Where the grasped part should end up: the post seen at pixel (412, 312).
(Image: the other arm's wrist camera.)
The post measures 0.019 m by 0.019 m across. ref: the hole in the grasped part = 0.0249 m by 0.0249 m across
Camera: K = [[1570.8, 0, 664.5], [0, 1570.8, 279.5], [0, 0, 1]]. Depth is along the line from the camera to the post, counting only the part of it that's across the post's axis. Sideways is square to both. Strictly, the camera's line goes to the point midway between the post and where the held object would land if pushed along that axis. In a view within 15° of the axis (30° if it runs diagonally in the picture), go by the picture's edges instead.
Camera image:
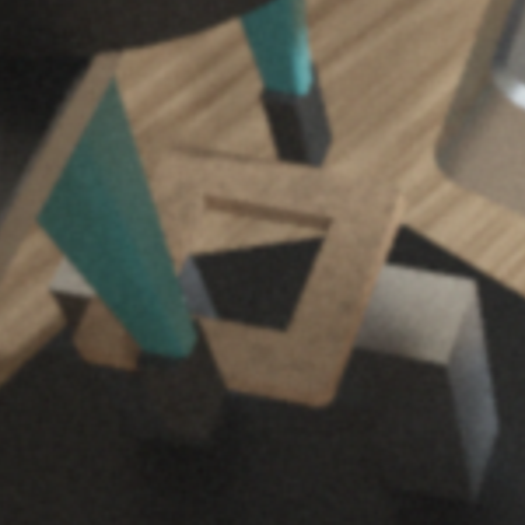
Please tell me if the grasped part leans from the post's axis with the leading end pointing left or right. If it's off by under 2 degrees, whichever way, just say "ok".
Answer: ok

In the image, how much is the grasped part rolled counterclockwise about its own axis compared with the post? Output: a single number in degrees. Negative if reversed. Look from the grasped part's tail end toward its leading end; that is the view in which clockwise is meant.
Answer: 0

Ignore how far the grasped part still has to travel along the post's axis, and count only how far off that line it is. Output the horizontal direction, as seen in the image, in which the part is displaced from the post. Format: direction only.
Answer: left

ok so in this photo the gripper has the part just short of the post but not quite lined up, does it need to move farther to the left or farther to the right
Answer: farther to the right

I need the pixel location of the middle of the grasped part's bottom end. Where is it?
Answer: [248, 277]

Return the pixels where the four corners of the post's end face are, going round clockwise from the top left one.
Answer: [379, 263], [474, 281], [446, 363], [348, 345]

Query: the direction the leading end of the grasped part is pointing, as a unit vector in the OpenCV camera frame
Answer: [-0.01, 0.56, 0.83]

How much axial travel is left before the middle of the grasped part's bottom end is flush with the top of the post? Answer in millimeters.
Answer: 19.6 mm

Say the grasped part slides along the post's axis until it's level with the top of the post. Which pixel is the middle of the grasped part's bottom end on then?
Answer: [270, 335]
